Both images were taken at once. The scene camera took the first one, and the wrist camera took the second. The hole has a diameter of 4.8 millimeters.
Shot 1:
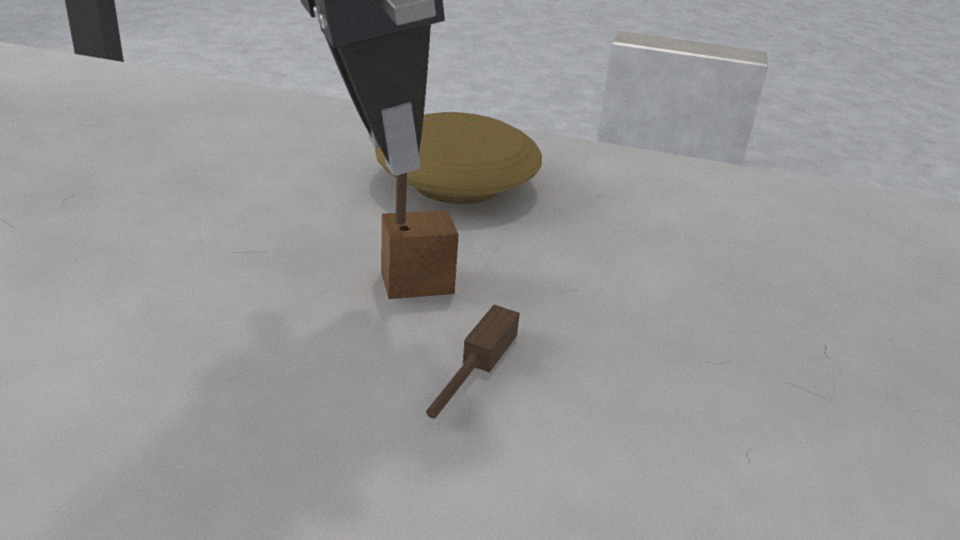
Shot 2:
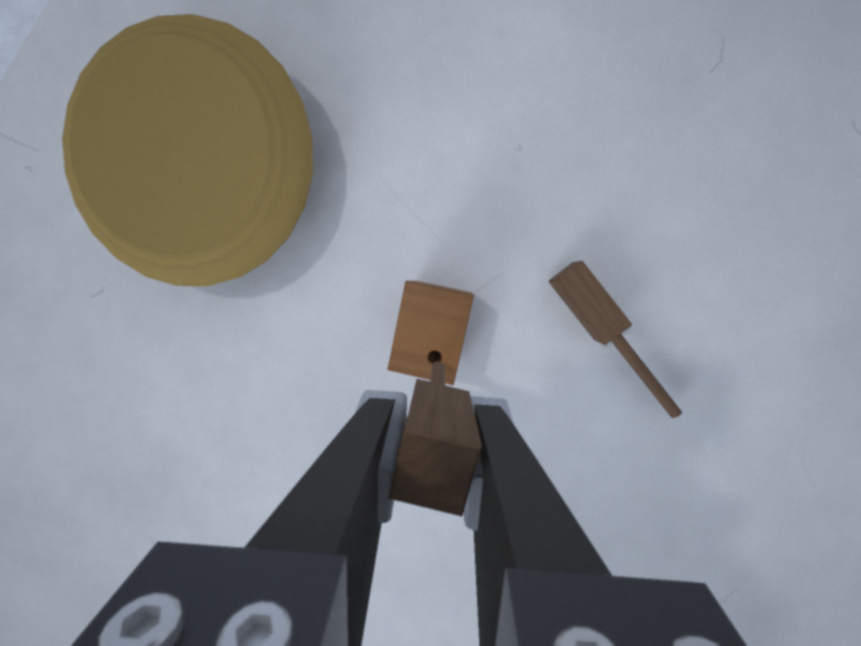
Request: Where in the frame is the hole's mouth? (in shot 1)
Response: (404,227)

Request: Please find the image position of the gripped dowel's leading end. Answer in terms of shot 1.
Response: (400,221)

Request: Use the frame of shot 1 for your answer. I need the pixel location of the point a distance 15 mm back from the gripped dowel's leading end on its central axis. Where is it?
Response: (401,192)

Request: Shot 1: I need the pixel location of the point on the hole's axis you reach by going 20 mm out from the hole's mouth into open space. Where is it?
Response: (406,187)

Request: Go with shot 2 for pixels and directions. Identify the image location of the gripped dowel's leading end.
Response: (438,368)

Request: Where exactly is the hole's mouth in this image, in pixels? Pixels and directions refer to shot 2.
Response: (434,357)

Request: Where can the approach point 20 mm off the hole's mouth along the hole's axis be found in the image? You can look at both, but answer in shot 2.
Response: (429,370)

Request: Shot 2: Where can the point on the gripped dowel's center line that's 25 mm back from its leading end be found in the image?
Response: (437,391)

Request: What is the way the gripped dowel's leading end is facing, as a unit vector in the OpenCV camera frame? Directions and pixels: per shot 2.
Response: [0.04, -0.13, 0.99]

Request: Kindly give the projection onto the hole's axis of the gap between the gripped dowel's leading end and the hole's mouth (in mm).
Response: 4 mm

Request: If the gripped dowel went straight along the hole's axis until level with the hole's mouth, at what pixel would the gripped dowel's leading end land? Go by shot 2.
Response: (439,365)

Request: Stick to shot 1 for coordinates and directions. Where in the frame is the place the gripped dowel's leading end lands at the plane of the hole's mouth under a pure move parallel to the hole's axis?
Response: (400,230)

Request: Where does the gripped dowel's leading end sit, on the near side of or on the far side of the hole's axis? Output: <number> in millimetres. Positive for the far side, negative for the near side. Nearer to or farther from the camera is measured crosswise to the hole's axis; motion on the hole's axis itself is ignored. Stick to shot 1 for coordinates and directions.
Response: -2

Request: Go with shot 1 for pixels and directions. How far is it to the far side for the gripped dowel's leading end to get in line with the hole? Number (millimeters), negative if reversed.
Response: 2

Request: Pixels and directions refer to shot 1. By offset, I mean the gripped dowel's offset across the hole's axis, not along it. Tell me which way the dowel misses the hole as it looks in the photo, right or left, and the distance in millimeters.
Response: Left, 2 millimeters

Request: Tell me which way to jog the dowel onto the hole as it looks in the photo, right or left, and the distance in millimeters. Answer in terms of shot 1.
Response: Right, 2 millimeters

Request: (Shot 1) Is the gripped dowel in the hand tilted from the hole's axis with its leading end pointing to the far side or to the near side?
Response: far side

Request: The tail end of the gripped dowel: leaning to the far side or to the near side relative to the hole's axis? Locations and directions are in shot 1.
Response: near side

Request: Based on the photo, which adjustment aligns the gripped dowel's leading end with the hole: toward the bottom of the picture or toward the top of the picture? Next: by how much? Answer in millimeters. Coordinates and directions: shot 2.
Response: up, 3 mm

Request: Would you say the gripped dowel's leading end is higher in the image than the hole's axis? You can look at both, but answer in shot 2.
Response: no
